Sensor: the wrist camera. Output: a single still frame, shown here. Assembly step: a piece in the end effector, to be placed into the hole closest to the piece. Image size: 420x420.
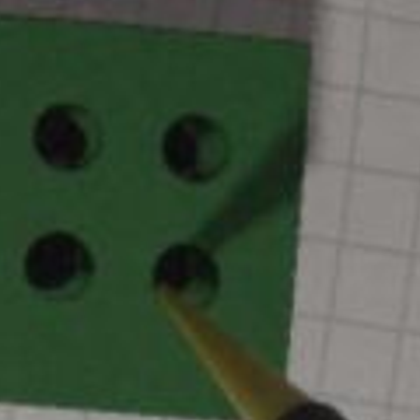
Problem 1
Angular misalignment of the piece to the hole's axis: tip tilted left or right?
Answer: left

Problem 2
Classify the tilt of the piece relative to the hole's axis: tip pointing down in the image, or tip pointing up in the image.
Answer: up

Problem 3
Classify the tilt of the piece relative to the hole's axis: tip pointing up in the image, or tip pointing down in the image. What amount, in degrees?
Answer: 16° up

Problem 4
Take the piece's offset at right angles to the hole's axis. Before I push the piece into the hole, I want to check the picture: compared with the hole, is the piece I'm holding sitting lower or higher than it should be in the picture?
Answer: lower

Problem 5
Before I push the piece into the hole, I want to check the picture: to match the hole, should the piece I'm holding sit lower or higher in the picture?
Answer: higher

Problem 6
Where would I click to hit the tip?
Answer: [162, 289]

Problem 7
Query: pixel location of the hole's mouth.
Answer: [186, 277]

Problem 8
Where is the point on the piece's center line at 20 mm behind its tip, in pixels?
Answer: [225, 356]

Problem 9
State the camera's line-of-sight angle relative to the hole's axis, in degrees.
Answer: 9

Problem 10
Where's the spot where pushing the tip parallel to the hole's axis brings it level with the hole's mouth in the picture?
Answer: [160, 289]

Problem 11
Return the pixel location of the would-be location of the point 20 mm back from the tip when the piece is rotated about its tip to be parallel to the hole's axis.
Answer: [187, 301]
